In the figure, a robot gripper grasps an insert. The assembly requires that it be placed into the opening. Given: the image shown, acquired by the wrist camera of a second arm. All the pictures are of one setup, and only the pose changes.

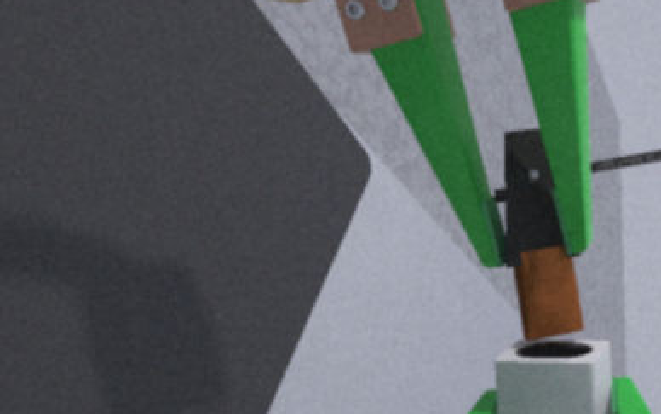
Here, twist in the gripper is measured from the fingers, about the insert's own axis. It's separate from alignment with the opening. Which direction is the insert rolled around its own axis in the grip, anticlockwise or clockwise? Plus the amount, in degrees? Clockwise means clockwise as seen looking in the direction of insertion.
26° anticlockwise
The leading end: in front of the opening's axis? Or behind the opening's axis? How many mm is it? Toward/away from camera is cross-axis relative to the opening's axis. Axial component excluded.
6.0 mm behind
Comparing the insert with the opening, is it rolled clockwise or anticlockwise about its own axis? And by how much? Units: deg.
26° anticlockwise
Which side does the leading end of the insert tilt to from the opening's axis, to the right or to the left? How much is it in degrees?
6° right
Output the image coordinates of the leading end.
(554, 334)
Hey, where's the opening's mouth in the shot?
(554, 350)

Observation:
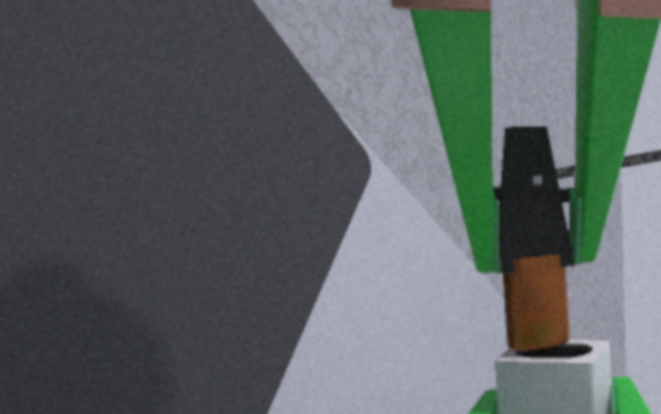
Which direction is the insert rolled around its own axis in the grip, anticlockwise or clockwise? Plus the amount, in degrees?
0°
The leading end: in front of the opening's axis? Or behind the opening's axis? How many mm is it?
1.0 mm behind
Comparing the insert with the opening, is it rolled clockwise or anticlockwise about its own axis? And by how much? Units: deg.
31° anticlockwise
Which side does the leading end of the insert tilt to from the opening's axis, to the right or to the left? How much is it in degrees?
0°
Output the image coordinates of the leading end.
(539, 343)
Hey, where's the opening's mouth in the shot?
(554, 350)

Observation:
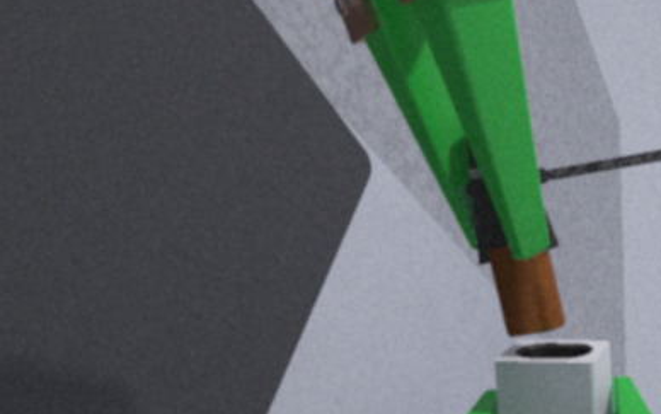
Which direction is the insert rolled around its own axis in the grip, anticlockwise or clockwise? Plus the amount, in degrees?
31° anticlockwise
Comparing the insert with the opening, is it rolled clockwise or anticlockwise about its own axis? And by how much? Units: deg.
10° clockwise
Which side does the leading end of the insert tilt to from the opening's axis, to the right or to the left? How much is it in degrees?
10° right
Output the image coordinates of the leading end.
(536, 329)
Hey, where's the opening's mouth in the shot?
(554, 350)

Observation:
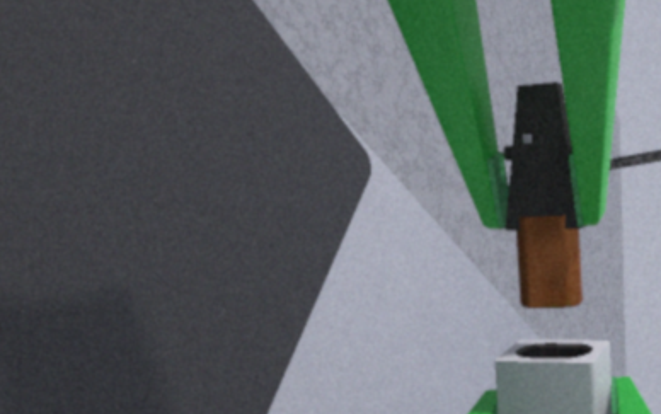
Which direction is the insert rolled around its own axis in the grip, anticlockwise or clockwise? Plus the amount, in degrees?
0°
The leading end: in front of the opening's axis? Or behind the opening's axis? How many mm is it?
0.0 mm
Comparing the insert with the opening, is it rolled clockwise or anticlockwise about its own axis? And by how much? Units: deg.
0°
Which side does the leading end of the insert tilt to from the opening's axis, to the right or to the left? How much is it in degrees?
0°
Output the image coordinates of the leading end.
(551, 304)
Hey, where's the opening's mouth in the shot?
(554, 350)

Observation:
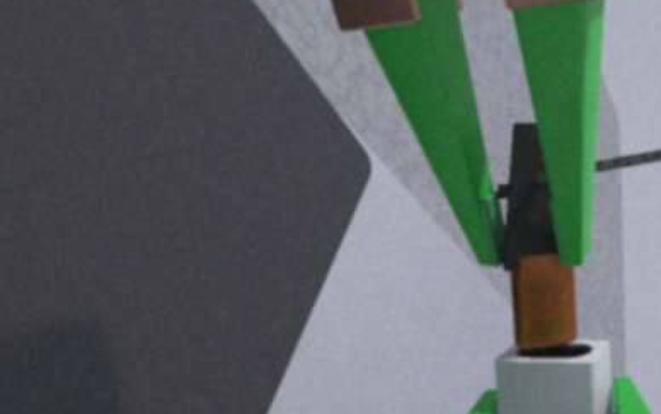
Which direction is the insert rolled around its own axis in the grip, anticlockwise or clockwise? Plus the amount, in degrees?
31° anticlockwise
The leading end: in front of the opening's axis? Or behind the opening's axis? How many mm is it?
0.6 mm behind
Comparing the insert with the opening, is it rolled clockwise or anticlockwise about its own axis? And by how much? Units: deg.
27° anticlockwise
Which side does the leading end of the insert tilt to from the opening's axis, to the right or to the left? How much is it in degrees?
0°
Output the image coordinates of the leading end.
(546, 341)
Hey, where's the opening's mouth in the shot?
(554, 350)

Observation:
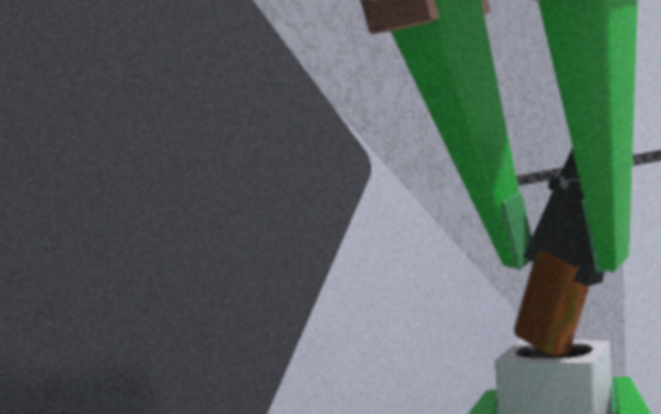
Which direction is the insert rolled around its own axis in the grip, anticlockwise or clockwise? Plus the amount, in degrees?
1° anticlockwise
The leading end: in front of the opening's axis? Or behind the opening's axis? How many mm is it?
0.8 mm in front
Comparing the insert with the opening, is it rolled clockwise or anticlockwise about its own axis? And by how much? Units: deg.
15° clockwise
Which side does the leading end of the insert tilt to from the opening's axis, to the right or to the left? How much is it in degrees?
19° left
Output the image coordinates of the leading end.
(541, 341)
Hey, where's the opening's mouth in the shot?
(554, 350)

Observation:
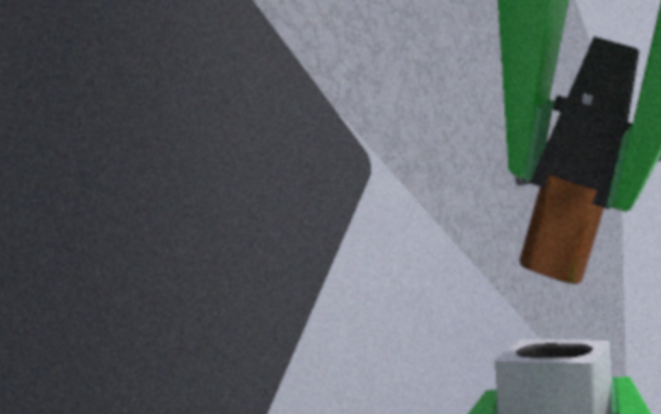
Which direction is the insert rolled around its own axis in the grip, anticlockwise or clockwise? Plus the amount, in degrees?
0°
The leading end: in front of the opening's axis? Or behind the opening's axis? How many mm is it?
8.4 mm in front
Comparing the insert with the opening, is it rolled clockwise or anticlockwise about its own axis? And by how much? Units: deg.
0°
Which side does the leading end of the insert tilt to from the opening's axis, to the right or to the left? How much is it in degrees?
19° left
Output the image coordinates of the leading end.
(550, 272)
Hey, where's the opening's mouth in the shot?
(554, 350)

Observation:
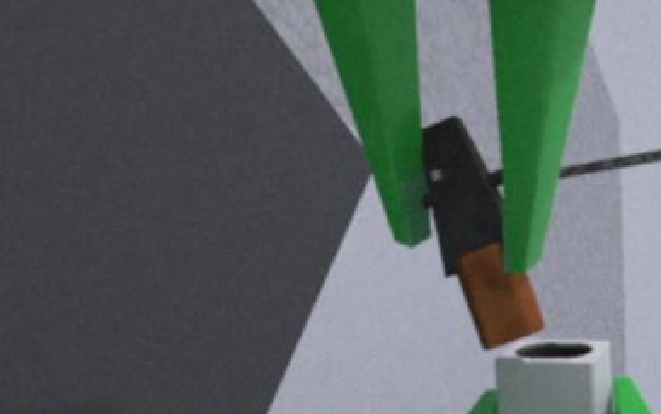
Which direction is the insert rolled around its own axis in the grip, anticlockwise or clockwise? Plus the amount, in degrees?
12° anticlockwise
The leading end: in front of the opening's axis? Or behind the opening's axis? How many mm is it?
7.6 mm in front
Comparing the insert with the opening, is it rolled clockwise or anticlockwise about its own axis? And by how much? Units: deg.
2° anticlockwise
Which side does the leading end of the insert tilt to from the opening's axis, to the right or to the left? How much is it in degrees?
17° right
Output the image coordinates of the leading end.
(515, 339)
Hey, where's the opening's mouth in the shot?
(554, 350)
